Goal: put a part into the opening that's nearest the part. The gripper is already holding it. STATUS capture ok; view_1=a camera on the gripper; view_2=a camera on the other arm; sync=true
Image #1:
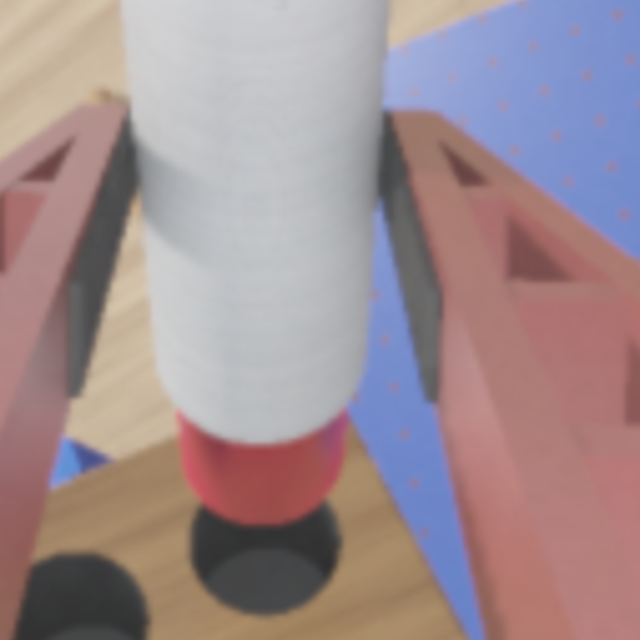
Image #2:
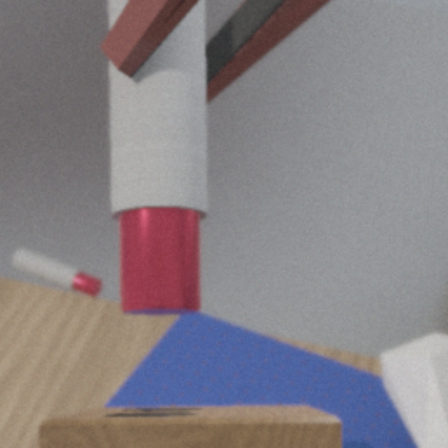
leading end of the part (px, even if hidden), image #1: (263, 450)
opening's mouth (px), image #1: (264, 540)
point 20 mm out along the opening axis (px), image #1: (262, 427)
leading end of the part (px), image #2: (160, 312)
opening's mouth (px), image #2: (162, 409)
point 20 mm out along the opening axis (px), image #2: (160, 288)
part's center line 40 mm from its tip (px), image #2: (157, 70)
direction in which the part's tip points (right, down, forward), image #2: [0.01, 1.00, 0.01]
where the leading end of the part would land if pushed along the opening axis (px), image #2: (162, 409)
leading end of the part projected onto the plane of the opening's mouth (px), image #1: (265, 540)
